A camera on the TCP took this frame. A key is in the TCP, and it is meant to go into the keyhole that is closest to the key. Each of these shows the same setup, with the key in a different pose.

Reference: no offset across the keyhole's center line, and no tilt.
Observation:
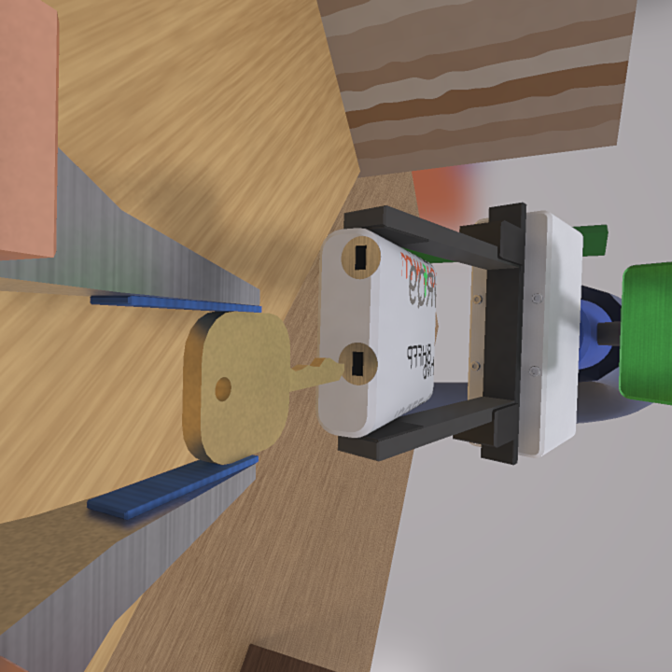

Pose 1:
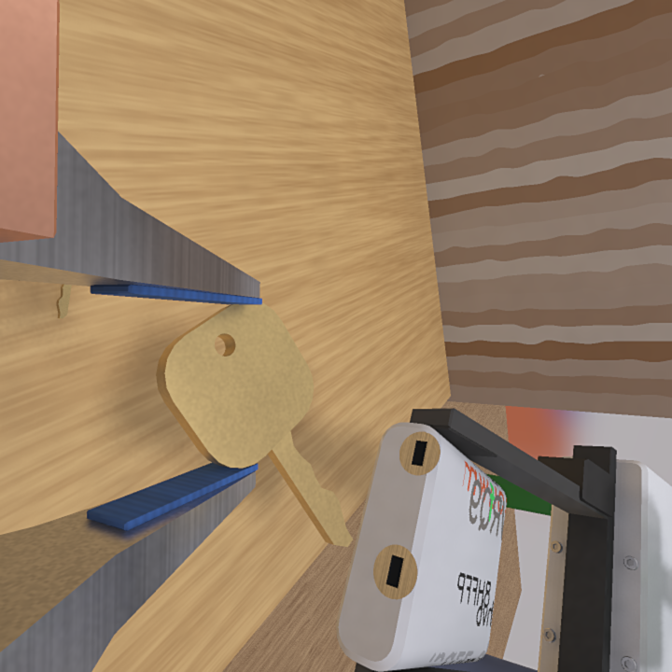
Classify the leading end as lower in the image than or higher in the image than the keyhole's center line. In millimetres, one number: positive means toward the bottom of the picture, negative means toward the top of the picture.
-3.2
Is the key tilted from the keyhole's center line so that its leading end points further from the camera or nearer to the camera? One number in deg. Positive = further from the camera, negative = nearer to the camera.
-12
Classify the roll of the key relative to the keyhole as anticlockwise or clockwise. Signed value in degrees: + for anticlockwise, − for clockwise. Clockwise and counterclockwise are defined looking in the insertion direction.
-3
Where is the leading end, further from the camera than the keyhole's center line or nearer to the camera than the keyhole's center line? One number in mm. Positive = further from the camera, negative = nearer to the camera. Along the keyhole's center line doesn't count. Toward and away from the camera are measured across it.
-2.4
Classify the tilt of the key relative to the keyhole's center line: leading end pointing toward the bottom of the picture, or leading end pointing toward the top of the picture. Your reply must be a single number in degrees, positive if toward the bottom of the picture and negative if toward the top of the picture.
31
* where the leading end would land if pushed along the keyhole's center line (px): [405, 559]

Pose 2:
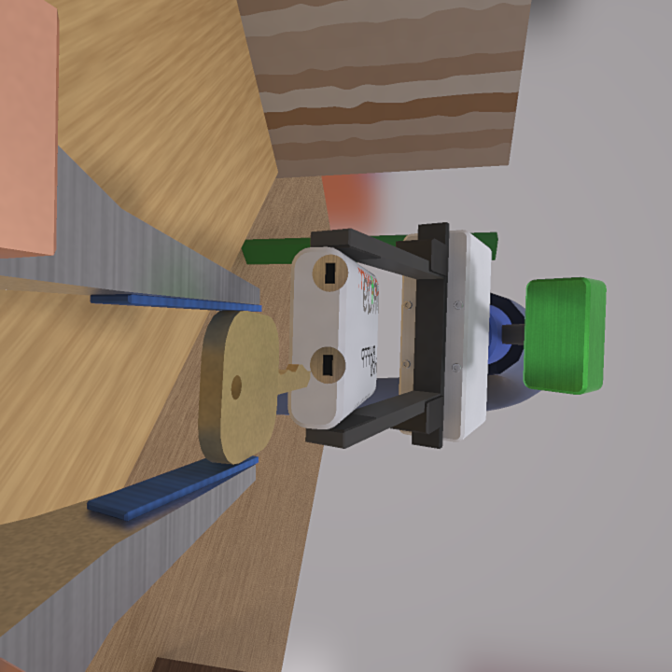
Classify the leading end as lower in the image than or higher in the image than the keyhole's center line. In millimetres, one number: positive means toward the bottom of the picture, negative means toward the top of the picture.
0.6
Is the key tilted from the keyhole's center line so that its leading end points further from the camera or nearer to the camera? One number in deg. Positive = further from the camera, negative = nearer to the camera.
3
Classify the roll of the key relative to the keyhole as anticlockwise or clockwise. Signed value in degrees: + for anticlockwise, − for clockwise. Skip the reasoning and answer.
0
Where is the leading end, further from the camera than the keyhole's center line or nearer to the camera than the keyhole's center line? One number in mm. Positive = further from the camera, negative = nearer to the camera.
-1.4
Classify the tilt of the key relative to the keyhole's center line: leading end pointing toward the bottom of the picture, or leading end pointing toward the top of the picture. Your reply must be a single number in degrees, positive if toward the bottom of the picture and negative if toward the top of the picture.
2
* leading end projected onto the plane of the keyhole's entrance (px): [332, 365]

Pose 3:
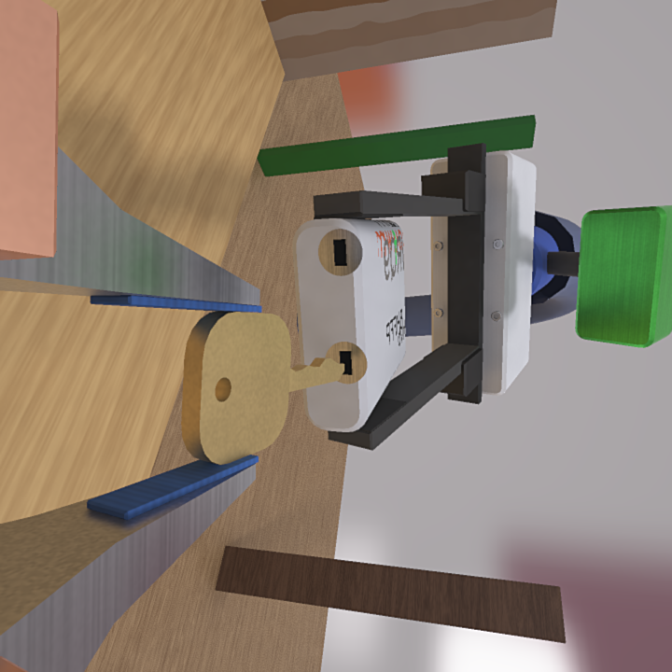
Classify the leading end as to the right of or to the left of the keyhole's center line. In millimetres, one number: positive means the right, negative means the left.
0.5
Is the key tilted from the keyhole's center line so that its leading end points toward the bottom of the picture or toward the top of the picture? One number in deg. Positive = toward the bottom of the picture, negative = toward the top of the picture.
12
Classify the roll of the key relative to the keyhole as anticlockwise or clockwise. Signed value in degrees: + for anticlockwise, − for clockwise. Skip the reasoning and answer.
-2
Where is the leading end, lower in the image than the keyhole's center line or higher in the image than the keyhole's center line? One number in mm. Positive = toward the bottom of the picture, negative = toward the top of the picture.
-1.2
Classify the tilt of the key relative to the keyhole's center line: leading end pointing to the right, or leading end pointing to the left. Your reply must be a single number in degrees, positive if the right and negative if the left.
9
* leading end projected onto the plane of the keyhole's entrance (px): [347, 358]

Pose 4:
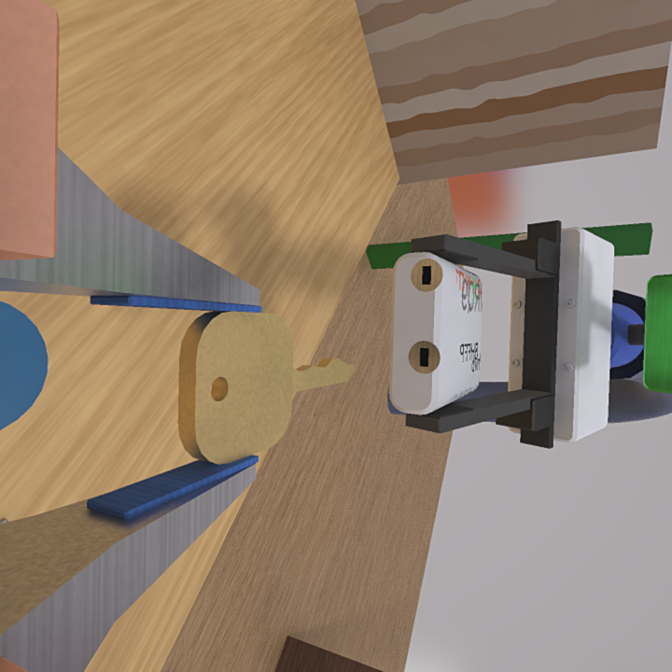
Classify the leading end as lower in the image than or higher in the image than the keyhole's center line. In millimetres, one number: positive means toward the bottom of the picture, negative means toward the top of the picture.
-0.2
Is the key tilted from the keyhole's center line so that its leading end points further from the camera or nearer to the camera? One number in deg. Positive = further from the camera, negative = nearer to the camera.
0
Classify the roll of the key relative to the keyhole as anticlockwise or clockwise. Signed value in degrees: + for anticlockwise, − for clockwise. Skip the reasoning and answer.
0
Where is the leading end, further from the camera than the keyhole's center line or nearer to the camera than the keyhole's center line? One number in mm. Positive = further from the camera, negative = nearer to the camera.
0.1
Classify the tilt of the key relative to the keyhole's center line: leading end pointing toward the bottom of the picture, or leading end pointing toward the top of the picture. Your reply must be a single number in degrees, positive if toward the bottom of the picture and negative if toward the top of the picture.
0
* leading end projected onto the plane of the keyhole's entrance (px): [423, 356]

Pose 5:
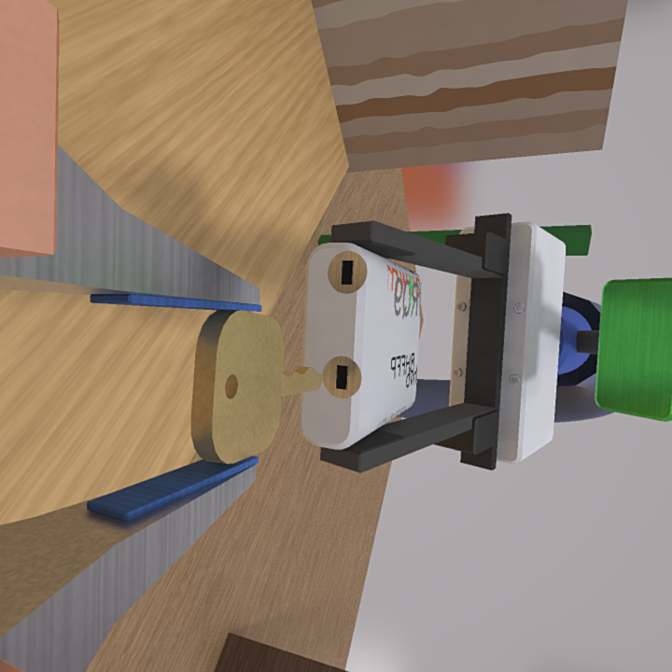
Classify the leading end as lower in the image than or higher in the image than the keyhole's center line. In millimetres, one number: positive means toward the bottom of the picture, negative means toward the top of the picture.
-1.5
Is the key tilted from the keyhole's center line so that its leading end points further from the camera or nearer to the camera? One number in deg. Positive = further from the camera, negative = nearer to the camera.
8
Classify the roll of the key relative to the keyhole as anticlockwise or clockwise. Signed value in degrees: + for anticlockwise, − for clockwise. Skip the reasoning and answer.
2
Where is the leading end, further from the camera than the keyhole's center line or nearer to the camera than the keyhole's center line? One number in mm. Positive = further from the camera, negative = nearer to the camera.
1.4
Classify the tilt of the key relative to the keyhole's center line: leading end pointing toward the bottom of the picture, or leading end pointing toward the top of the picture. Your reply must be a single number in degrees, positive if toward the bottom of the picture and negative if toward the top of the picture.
3
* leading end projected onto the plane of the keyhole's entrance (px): [336, 373]

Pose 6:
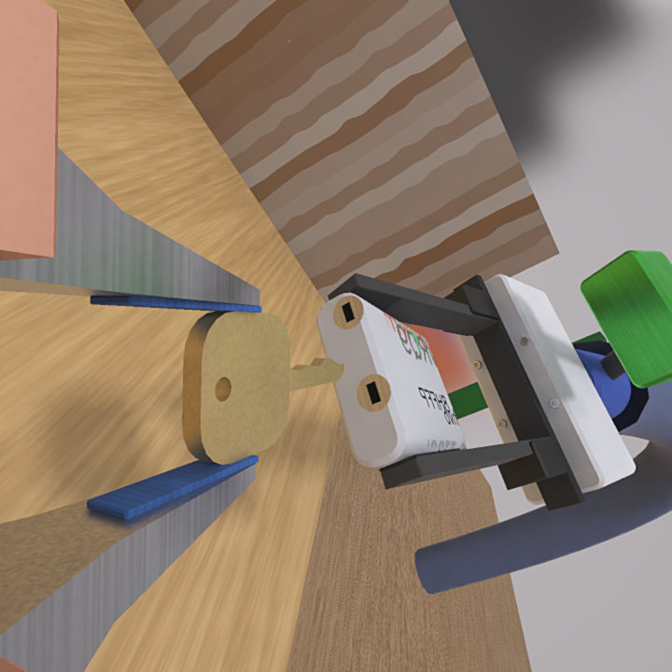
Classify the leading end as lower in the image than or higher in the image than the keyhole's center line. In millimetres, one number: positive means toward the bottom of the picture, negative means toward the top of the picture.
-4.4
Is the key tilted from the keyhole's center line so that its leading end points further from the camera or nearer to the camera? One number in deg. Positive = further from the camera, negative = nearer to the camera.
8
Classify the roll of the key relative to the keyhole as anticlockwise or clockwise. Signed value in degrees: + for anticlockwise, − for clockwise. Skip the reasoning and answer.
-27
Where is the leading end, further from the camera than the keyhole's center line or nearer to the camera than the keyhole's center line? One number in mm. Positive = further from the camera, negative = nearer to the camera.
-4.3
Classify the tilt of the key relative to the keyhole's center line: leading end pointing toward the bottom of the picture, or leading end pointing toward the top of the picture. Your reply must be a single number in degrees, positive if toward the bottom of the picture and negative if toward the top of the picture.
-12
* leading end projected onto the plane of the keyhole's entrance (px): [389, 382]
